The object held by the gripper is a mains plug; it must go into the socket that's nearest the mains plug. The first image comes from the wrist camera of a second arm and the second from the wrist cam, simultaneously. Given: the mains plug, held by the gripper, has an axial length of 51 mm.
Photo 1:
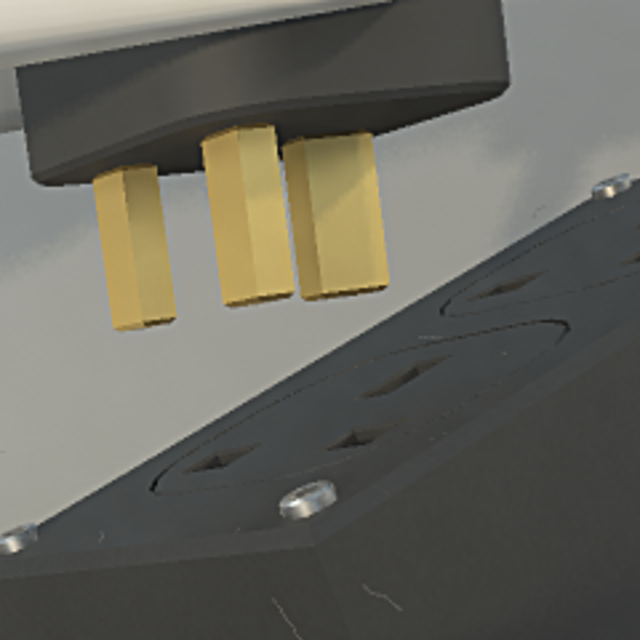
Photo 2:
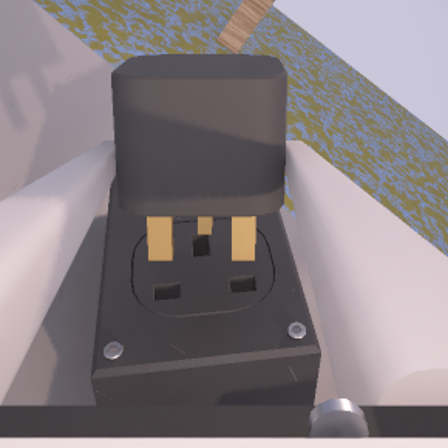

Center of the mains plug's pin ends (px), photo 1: x=282, y=304
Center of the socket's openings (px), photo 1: x=352, y=407
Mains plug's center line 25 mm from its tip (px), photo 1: x=249, y=44
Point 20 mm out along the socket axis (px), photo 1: x=278, y=222
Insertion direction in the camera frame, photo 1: [0.41, 0.87, 0.27]
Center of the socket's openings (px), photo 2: x=202, y=262
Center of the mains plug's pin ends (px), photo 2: x=203, y=241
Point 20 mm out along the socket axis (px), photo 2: x=200, y=213
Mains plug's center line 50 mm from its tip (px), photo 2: x=201, y=68
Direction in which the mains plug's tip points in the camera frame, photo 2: [0.00, 0.97, 0.24]
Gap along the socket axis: 12.7 mm
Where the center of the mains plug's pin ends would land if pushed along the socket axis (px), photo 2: x=204, y=272
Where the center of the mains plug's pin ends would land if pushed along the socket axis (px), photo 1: x=330, y=422
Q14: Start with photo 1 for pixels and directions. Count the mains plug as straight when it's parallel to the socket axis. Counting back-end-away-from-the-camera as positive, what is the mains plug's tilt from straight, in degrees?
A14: 10 degrees
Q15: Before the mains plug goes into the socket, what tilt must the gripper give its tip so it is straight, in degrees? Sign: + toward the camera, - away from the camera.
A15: -10°
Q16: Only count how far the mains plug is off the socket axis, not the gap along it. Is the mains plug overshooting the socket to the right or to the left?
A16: left
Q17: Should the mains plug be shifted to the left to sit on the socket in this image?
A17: No
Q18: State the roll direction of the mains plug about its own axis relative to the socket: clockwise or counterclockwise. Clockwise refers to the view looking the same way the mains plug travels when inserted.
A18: Clockwise
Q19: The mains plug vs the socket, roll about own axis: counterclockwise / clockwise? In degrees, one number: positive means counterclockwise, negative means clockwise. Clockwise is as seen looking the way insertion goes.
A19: -7
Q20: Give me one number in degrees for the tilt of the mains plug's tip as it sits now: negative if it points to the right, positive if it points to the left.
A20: +15°
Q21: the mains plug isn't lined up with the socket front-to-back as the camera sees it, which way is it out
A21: forward, toward the camera
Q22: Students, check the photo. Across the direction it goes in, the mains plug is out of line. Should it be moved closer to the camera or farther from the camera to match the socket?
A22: Farther
